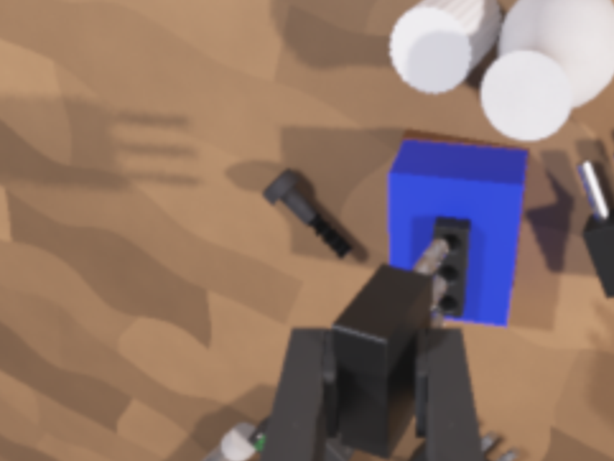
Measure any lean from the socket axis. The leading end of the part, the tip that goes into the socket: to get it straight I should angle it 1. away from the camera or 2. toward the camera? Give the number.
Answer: 1
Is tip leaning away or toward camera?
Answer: toward
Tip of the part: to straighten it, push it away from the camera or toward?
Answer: Away
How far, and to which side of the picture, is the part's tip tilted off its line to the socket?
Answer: 12° to the right
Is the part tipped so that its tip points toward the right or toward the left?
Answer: Its tip points toward the right.
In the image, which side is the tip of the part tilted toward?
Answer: Right
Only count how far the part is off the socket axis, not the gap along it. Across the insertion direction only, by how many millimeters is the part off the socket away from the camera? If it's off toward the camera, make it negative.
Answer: -21.6 mm
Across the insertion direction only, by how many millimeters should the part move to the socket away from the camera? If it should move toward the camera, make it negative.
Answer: +21.6 mm
